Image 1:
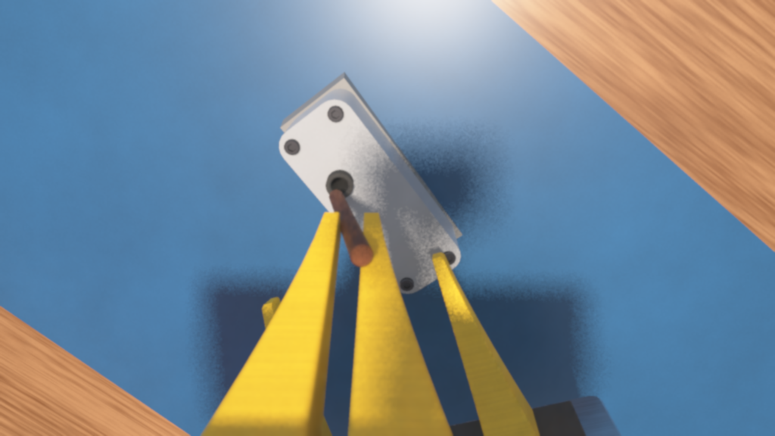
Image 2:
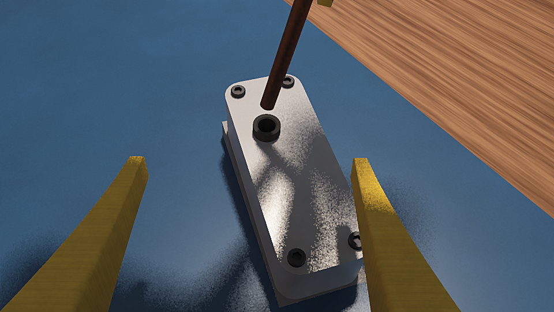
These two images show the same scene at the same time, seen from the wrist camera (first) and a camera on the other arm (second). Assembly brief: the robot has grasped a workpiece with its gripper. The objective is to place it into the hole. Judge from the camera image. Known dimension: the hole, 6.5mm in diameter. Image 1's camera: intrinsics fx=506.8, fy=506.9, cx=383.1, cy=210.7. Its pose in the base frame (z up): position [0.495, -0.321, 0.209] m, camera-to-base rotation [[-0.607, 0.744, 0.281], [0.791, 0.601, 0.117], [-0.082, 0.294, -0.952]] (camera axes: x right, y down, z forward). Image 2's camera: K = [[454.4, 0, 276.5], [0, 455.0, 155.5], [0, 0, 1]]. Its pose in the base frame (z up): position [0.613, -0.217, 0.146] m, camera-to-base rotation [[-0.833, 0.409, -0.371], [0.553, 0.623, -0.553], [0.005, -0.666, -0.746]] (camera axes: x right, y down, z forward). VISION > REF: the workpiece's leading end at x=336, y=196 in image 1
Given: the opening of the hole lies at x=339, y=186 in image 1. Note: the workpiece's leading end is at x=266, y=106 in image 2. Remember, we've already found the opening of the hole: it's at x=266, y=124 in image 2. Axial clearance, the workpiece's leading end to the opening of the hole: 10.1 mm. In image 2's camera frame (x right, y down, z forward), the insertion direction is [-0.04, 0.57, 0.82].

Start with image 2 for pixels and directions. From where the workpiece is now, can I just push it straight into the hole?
Not yet. Swing the workpiece's back end 13 degrees left and 7 degrees toward the camera, pivoting on its tip. Then slide it straight in.
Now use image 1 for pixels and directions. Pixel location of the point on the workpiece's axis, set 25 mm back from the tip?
x=342, y=211
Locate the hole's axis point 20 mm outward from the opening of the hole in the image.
x=333, y=207
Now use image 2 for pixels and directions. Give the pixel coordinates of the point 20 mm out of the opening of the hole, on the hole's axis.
x=268, y=85
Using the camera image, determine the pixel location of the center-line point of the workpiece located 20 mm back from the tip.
x=282, y=59
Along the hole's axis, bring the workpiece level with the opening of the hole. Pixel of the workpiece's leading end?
x=266, y=124
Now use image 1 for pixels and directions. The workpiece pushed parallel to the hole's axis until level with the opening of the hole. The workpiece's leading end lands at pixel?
x=338, y=186
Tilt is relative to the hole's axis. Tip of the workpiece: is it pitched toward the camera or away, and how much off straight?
Away, 13°
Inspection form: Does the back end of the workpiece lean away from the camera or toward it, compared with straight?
The back end leans 13° toward the camera.
